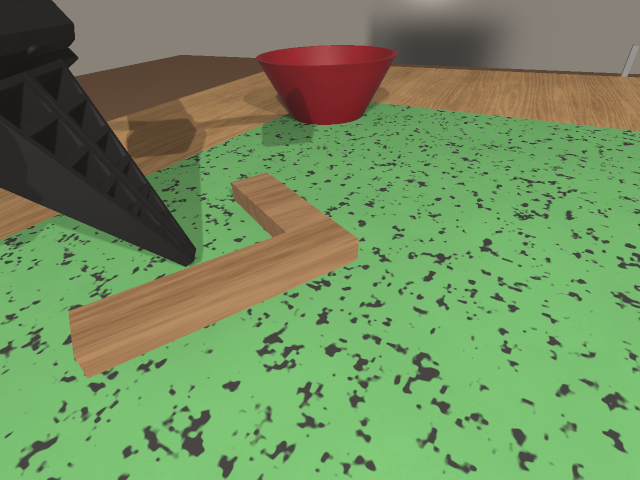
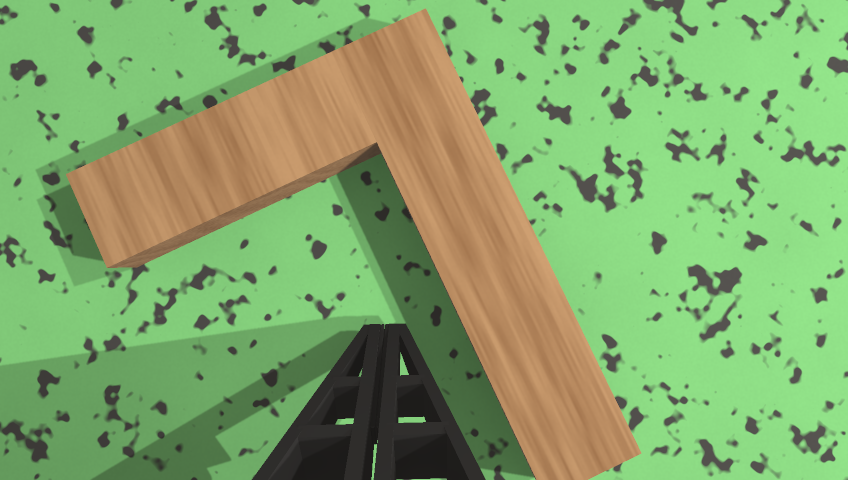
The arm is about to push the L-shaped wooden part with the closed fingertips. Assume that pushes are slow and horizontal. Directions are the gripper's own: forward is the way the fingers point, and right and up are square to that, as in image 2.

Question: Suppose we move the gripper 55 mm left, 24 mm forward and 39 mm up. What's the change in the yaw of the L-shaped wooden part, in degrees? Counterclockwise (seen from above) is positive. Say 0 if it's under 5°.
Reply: -18

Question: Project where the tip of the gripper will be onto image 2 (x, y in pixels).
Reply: (164, 156)

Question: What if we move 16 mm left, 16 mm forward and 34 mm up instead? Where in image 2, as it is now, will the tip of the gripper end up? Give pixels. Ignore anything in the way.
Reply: (315, 179)
